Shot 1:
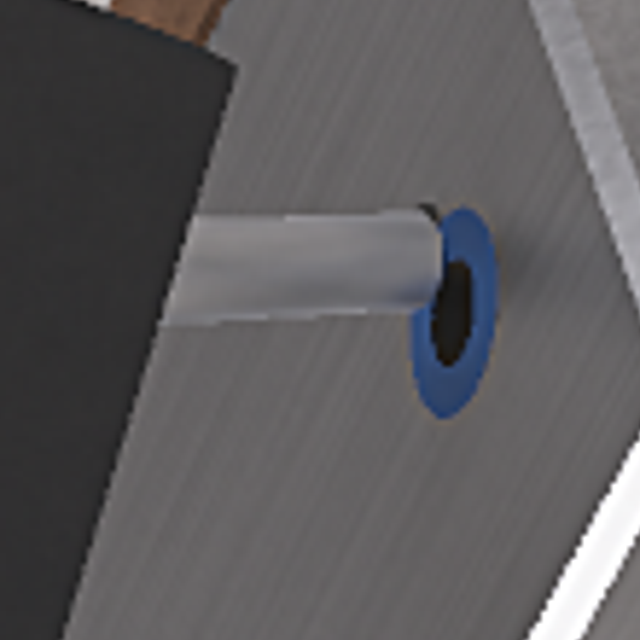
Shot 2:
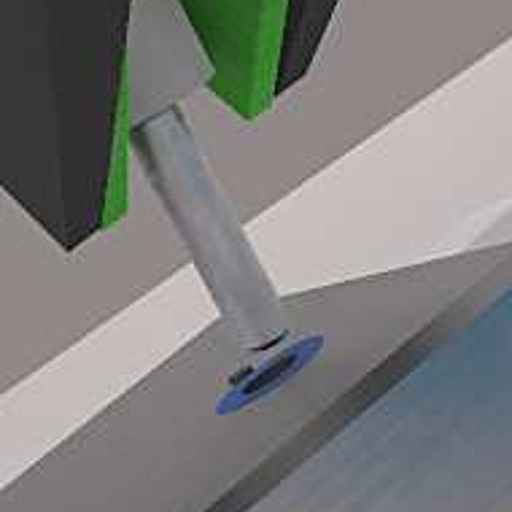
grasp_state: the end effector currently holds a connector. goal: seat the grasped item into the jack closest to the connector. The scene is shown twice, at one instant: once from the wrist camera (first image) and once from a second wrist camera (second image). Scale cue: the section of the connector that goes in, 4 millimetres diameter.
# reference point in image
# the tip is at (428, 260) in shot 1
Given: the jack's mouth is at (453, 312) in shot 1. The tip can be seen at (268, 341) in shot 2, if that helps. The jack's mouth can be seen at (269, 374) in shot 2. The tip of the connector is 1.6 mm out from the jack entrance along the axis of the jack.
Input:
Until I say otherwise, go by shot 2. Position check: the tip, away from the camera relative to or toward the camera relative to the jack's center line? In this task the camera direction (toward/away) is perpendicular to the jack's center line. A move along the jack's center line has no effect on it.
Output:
away
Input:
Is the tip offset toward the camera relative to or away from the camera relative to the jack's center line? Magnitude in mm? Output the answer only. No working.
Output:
away, 1.7 mm
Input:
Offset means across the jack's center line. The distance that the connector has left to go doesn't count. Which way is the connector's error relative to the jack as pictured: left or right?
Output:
Right
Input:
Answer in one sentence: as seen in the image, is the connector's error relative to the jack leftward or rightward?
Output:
Its error is rightward.
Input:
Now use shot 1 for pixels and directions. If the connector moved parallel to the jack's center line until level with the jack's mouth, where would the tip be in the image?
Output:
(462, 262)
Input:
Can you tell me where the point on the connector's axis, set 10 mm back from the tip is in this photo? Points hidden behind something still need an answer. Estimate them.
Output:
(214, 269)
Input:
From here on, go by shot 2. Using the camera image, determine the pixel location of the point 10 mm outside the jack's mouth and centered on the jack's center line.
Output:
(182, 253)
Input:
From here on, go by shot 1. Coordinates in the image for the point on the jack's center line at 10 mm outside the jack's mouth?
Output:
(225, 303)
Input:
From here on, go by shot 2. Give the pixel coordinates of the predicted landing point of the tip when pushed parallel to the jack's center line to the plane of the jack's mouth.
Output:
(282, 360)
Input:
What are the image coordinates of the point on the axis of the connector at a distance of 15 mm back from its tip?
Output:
(165, 148)
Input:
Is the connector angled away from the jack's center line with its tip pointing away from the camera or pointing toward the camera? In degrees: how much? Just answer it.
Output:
away, 9°
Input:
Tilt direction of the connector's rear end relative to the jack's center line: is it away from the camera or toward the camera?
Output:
toward
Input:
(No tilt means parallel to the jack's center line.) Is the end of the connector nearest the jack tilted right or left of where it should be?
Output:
left
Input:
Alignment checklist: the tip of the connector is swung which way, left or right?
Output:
left
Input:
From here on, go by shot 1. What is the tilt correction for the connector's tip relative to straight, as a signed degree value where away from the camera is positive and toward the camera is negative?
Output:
-10°
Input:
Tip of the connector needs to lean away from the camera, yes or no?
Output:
No
